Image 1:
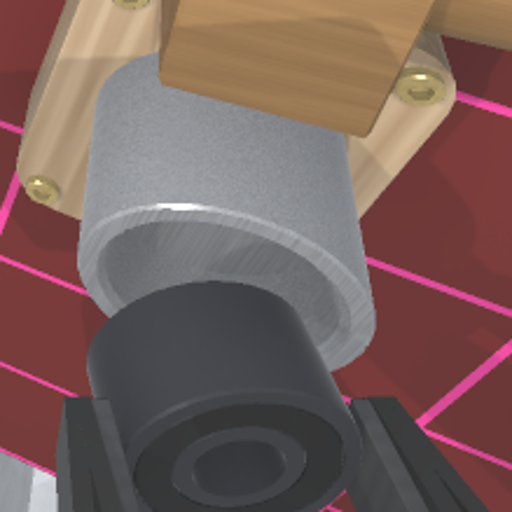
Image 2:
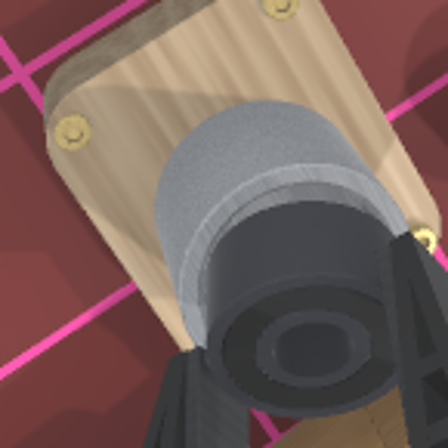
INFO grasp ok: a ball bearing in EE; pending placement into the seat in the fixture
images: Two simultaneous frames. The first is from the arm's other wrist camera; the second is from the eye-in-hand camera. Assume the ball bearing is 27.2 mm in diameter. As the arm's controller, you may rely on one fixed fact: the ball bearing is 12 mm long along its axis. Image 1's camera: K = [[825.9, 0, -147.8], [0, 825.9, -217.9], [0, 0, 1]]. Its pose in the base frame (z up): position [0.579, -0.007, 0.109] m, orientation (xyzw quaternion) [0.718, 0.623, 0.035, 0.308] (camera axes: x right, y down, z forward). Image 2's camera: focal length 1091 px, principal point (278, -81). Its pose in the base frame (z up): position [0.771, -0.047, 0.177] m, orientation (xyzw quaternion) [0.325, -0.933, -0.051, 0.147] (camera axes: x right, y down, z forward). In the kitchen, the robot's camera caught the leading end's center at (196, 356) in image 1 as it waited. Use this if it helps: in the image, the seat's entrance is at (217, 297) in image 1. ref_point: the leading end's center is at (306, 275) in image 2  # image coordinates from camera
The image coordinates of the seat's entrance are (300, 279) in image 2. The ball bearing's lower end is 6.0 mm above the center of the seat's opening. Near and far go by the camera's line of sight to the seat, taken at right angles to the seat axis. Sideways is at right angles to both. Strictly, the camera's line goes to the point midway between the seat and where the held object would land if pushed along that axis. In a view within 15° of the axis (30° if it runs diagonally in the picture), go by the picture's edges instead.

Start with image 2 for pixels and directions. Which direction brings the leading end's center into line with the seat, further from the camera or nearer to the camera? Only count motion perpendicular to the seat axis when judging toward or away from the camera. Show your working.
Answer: Image 2: leading end at (306, 275), seat at (300, 279)
Image 1: leading end at (196, 356), seat at (217, 297)
Let g be the gap along the axis, d the offset away from image 2's camera, and s the offset to the right in image 2
s ≈ 0.9 mm
In image 2 it looks -0.1 mm out along the axis: 0.54 g + 0.84 d = -0.1
In image 1 it looks 6.8 mm out along the axis: 0.86 g - 0.47 d - 0.21 s = 6.8
Solving: g = 6.0 mm, d = -4.0 mm
So: further

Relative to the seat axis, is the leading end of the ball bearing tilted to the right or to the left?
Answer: right

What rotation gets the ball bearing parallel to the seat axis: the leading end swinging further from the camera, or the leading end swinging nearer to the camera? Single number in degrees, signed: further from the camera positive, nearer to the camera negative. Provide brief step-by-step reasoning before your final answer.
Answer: Leading end at (306, 275)
10 mm back along its center line: (311, 336)
If it were straight, that would be at (327, 315)
The difference has a component of 14.3 px further from the camera
At about 6.82 px/mm, that's 14.3 / 6.82 = 2.1 mm
Its back end leans asin(2.1 / 10) = 12° that way, so its leading end points nearer to the camera
So: 12
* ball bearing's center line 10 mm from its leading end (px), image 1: (230, 447)
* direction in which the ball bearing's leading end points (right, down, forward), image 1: [0.00, -0.38, 0.92]
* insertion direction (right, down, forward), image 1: [0.33, -0.49, 0.81]
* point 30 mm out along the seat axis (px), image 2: (368, 411)
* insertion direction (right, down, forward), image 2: [-0.24, -0.19, 0.95]
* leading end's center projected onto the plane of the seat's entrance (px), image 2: (294, 253)
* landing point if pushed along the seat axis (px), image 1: (196, 308)

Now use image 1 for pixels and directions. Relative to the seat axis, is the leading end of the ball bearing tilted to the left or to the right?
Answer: left

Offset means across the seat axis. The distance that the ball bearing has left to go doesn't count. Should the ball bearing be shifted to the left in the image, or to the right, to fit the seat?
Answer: It should be shifted to the right.

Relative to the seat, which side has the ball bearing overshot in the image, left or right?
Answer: Left
